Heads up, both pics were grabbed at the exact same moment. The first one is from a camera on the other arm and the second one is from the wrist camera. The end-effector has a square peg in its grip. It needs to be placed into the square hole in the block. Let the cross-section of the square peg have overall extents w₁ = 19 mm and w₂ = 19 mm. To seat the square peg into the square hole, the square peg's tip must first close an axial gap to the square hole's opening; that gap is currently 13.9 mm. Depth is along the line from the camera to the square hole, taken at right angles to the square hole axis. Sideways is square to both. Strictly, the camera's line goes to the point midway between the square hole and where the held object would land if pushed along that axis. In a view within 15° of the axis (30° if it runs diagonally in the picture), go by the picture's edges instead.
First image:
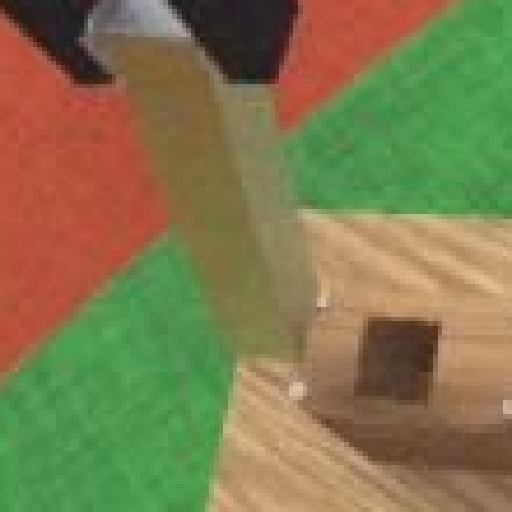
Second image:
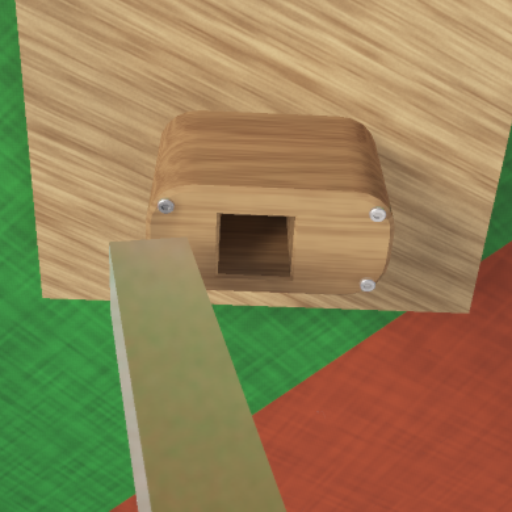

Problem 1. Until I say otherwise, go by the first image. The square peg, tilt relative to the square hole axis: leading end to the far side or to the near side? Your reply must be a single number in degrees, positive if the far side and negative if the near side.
+3

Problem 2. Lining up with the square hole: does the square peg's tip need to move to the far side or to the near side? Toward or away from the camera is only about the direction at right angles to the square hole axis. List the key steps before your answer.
The first image: leading end at (273, 325), square hole at (395, 358)
The second image: leading end at (148, 273), square hole at (255, 247)
Let g be the gap along the axis, d the offset away from the first image's camera, and s the offset downward in the first image
s ≈ 14.0 mm
In the first image it looks 26.2 mm out along the axis: 0.49 g + 0.87 d - 0.04 s = 26.2
In the second image it looks 6.2 mm out along the axis: 0.59 g - 0.48 d + 0.64 s = 6.2
Solving: g = 14.0 mm, d = 22.9 mm
So: Near side

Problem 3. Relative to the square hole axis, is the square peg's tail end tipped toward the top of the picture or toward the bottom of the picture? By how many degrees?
16° up
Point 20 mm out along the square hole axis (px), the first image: (365, 327)
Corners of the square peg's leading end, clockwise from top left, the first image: (249, 288), (318, 299), (298, 364), (228, 352)
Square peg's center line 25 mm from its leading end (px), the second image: (160, 323)
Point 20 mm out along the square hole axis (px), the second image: (256, 296)
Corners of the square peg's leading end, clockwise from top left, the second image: (111, 243), (183, 238), (183, 302), (113, 308)
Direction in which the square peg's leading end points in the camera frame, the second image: [-0.23, -0.32, 0.92]
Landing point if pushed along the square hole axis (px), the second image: (153, 240)
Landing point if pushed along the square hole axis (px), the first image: (297, 346)
